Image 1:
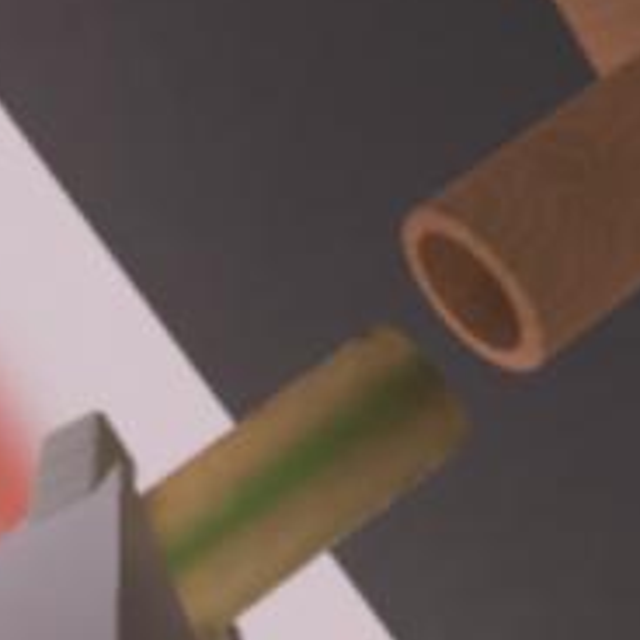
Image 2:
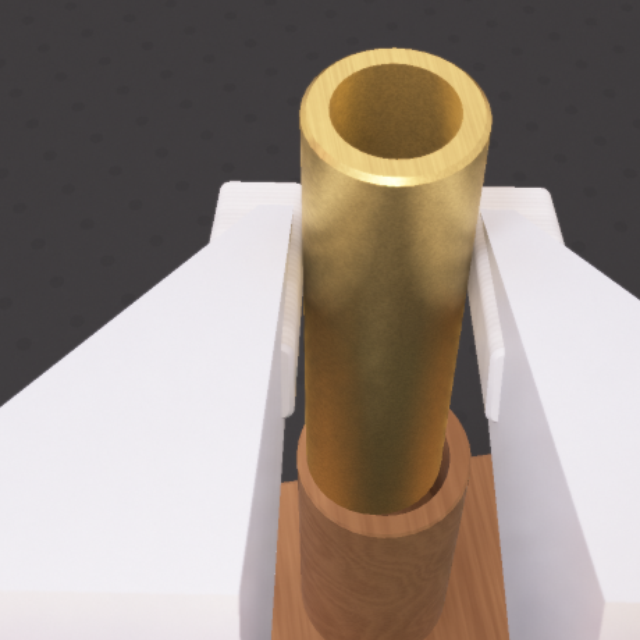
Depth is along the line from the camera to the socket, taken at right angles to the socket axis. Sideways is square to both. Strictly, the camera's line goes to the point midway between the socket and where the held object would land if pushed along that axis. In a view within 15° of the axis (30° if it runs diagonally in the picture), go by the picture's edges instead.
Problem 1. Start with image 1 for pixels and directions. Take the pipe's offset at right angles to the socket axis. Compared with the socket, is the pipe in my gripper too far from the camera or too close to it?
It's too close to the camera.
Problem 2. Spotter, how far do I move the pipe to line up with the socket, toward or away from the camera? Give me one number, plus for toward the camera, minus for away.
-6.1 mm
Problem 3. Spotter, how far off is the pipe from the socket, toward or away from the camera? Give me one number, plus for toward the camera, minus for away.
+6.1 mm
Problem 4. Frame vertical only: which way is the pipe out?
Toward the bottom
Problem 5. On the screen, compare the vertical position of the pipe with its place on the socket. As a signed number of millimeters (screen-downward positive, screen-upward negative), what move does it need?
-5.8 mm
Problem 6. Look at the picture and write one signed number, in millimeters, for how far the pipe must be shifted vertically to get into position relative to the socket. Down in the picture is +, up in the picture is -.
-5.8 mm
